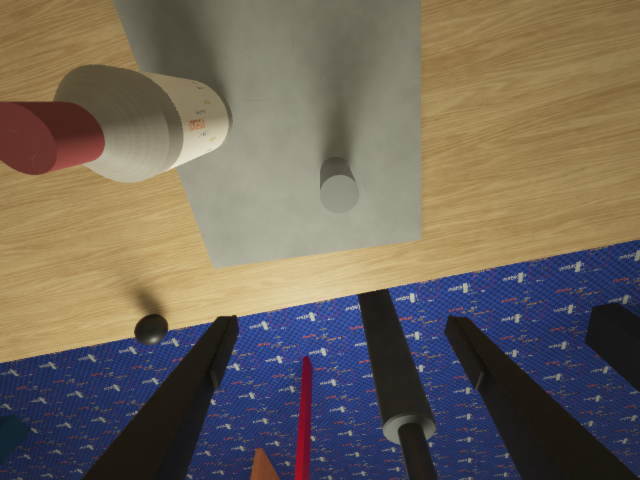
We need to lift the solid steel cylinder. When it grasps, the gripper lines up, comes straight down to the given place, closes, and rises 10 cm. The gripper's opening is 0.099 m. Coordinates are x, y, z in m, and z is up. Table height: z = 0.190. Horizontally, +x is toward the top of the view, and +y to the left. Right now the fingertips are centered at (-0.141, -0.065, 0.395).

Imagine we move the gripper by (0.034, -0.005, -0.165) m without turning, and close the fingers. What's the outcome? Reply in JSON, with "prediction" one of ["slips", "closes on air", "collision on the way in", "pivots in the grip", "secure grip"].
{"prediction": "secure grip"}

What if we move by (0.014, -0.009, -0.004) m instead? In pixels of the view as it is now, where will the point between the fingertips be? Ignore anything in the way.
(362, 294)

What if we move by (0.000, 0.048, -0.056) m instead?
(263, 263)

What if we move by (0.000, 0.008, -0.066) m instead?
(324, 256)

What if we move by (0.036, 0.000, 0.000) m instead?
(344, 258)

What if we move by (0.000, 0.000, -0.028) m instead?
(338, 288)

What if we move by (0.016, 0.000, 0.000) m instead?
(343, 295)

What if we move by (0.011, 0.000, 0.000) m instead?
(342, 305)

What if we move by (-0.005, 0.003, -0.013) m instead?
(334, 313)
